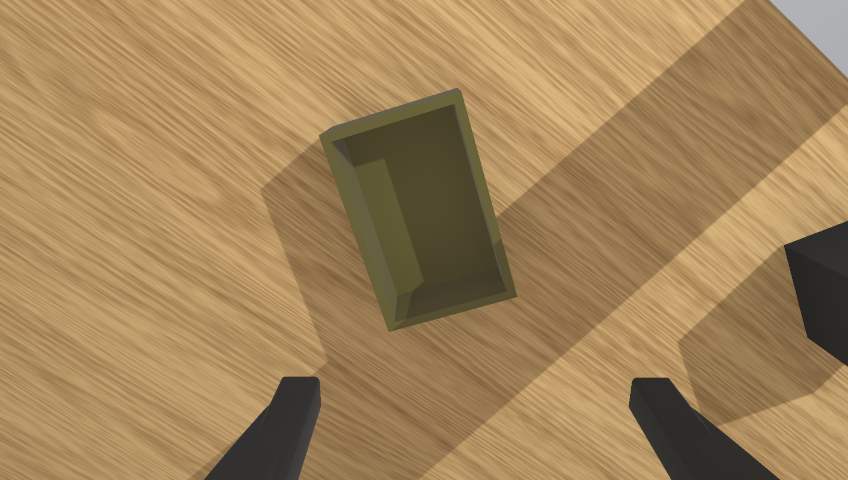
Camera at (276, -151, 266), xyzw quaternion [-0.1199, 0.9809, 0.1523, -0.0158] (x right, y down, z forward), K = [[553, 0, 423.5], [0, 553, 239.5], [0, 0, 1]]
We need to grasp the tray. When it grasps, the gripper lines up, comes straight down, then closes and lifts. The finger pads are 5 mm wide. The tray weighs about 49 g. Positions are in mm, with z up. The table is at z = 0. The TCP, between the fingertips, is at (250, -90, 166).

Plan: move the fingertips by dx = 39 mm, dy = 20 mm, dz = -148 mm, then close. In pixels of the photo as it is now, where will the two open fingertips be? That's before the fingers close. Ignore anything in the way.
(287, 233) and (424, 233)

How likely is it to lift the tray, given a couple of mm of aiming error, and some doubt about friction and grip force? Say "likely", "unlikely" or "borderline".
likely

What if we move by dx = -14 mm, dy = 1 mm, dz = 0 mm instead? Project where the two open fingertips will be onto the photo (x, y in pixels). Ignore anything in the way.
(384, 408) and (690, 409)

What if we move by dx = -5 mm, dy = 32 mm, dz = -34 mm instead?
(338, 424) and (563, 425)

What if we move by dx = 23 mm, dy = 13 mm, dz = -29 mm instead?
(244, 352) and (488, 353)

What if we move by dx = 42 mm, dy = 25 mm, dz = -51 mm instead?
(200, 336) and (411, 337)

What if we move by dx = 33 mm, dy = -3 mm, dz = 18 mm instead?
(114, 394) and (490, 395)
